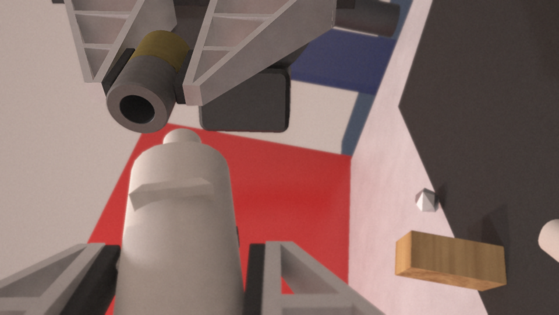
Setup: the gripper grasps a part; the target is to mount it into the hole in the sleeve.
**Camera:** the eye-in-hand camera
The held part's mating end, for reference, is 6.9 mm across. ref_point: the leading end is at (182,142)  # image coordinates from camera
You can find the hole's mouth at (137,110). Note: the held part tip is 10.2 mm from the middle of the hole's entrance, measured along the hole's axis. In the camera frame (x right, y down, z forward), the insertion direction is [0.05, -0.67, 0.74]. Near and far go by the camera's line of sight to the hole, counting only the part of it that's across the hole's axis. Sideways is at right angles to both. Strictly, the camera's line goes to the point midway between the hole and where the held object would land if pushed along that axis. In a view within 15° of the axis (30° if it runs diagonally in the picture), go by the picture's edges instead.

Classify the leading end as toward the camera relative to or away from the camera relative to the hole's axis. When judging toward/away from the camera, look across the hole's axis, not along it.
Toward

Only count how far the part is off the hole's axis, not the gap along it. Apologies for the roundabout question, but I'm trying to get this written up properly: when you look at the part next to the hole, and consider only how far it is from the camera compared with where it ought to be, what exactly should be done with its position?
Move it farther from the camera

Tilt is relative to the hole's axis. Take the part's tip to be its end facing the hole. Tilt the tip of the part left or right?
Right

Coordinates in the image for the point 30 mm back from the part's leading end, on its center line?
(183,284)

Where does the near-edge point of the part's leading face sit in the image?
(188,128)

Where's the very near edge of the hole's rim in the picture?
(142,97)

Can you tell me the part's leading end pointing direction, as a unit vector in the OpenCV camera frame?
[-0.17, -0.66, 0.73]

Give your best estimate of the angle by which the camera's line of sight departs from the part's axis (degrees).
39 deg

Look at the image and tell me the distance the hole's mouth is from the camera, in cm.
9.1 cm

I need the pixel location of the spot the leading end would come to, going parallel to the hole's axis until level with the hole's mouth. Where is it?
(193,110)
